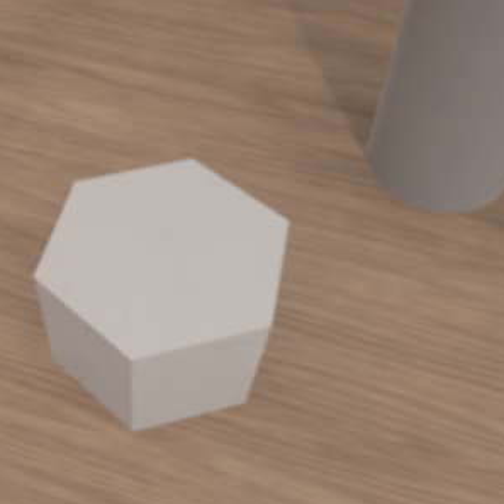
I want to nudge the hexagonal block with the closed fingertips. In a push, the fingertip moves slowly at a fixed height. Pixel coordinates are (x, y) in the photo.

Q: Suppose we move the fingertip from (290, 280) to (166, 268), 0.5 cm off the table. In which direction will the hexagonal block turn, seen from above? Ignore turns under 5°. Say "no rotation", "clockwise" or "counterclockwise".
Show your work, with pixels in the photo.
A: In the photo, it goes mostly left.
The center of mass is at (162, 295). Projected to the push's height, it's at (160, 326).
The push's line passes above the center of mass.
Pushing left, above the center of mass, turns it counterclockwise.
Answer: counterclockwise
